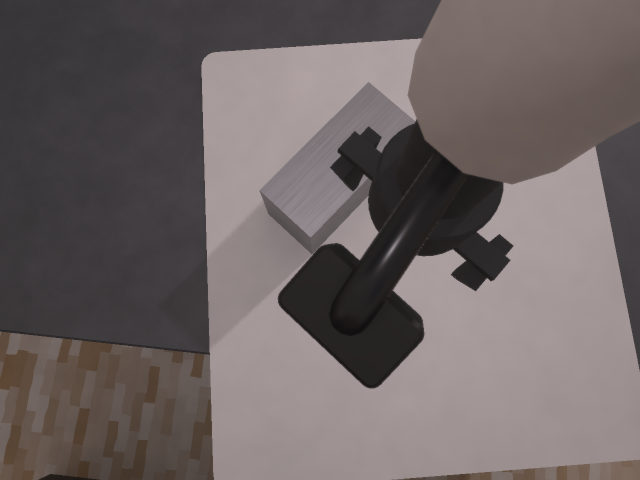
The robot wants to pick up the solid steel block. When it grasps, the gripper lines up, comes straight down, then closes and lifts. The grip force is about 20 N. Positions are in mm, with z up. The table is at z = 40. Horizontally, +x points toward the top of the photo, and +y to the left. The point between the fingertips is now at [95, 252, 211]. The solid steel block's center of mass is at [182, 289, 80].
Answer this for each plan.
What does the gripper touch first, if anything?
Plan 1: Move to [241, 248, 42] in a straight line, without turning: The solid steel block
